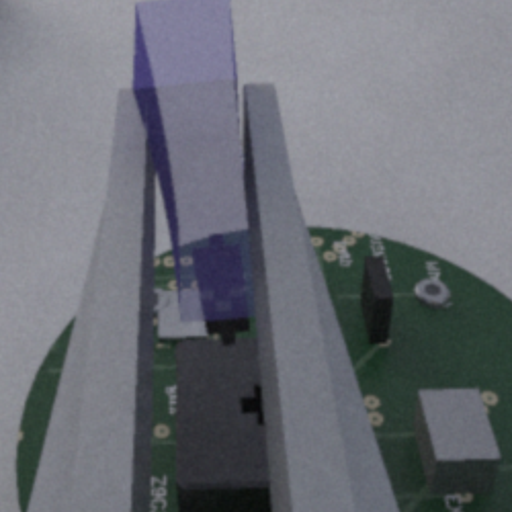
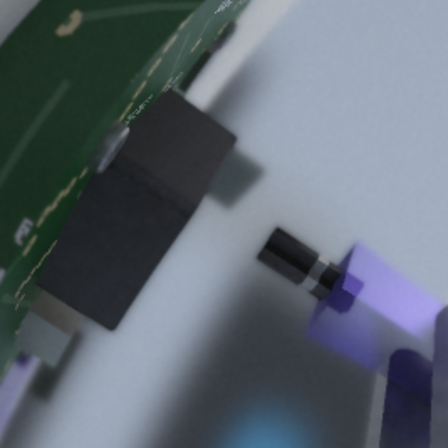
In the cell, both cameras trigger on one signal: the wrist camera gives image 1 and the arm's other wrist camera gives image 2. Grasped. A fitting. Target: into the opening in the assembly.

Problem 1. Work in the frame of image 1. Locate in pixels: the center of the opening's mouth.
(265, 403)
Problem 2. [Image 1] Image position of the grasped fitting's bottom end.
(228, 328)
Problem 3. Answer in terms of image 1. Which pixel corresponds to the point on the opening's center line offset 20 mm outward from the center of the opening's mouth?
(268, 270)
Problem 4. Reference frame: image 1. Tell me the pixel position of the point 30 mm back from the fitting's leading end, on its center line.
(194, 112)
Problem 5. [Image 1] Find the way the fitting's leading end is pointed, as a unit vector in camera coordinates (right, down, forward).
[0.12, 0.75, 0.66]
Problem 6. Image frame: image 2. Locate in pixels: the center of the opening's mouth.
(176, 231)
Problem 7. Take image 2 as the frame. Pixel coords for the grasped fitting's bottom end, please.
(265, 241)
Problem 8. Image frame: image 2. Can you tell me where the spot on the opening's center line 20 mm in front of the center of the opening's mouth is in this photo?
(318, 326)
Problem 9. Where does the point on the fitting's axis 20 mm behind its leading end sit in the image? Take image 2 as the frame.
(406, 333)
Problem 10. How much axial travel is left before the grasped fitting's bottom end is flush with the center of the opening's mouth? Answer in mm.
9 mm
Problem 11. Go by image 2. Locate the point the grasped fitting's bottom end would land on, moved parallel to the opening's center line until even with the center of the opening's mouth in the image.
(199, 196)
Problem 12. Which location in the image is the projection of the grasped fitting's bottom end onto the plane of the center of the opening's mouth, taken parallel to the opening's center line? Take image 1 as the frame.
(229, 384)
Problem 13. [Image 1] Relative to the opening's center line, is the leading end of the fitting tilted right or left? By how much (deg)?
Right, 5 degrees
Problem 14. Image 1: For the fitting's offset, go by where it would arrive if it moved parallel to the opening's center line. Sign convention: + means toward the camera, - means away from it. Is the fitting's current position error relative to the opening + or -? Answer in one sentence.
The error is -.
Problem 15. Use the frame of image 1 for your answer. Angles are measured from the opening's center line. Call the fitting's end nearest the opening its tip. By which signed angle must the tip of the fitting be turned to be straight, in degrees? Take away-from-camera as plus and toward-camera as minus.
-6°
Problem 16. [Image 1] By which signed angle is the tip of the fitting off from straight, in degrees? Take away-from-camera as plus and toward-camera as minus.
+6°
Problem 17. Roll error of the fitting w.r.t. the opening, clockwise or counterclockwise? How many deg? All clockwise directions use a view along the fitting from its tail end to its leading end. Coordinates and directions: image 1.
0 degrees
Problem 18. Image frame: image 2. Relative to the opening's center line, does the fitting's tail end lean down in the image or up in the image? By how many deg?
Up, 1 degree
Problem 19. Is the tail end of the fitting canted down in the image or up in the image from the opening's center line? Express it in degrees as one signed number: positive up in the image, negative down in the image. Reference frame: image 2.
1
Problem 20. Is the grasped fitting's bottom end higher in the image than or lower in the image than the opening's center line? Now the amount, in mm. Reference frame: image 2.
Higher, 5 mm
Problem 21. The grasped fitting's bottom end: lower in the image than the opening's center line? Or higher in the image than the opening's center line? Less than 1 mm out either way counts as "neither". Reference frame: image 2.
Higher
